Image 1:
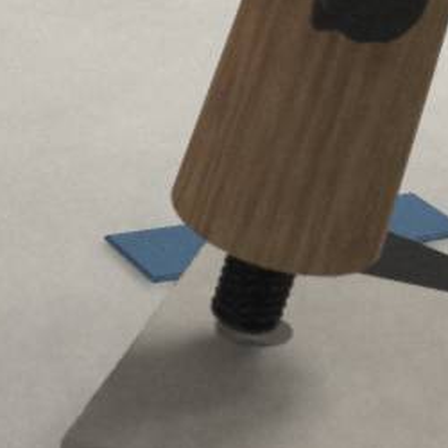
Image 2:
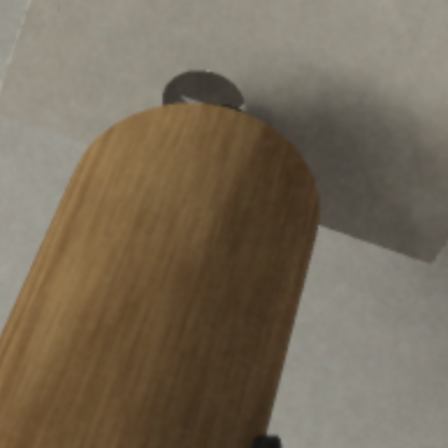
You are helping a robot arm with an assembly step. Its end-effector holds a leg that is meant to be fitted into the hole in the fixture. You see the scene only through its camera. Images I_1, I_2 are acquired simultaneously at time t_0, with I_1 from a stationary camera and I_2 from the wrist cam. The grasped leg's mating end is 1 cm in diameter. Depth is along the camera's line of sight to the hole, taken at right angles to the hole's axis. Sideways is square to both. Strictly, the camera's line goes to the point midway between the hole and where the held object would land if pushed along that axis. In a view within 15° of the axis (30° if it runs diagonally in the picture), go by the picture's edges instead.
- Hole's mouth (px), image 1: (253, 328)
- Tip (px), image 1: (244, 316)
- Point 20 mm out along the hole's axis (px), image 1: (273, 196)
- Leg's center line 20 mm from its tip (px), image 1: (286, 188)
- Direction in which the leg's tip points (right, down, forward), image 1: [-0.19, 0.80, 0.57]
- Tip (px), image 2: (221, 134)
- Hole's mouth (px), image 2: (203, 103)
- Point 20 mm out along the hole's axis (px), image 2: (154, 219)
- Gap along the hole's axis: 3.4 mm
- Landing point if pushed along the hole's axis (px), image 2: (228, 117)
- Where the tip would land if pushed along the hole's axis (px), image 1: (240, 338)
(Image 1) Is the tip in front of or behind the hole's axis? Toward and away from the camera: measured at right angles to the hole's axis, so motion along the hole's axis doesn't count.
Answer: In front
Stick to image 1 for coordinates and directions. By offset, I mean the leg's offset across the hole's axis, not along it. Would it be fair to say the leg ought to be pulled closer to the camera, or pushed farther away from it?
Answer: pushed
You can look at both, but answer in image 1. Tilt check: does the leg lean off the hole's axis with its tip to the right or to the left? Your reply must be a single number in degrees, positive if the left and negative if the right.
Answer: 9
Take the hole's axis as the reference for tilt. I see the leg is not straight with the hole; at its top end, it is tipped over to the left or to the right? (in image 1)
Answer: It is tipped to the right.
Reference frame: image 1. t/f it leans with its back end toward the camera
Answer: true
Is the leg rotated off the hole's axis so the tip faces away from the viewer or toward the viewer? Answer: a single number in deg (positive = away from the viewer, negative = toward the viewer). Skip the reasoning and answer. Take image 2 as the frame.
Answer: 9
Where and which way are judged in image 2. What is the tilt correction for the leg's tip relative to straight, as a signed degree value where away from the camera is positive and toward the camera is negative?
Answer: -9°
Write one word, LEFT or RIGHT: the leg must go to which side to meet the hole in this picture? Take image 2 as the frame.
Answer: LEFT
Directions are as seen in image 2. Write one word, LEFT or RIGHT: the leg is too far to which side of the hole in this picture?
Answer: RIGHT
